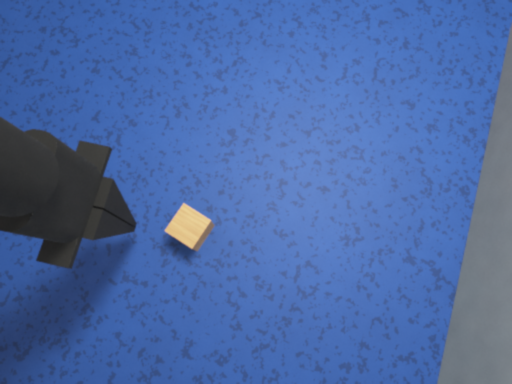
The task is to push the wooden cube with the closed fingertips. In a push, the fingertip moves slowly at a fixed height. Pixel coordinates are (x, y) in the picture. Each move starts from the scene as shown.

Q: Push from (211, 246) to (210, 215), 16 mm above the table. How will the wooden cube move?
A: It slides, and turns counterclockwise by about 30° (seen from above).

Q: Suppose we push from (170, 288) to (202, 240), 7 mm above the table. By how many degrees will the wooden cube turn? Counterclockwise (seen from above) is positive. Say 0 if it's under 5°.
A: 35

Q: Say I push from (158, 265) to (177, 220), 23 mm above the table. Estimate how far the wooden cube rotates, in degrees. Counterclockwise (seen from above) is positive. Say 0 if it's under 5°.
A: -43

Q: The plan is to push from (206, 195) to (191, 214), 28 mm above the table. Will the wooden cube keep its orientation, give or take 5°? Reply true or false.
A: false

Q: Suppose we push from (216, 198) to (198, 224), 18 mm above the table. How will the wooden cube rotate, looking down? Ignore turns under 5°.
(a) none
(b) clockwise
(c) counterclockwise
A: b

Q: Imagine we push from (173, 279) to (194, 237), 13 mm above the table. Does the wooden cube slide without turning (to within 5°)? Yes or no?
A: No
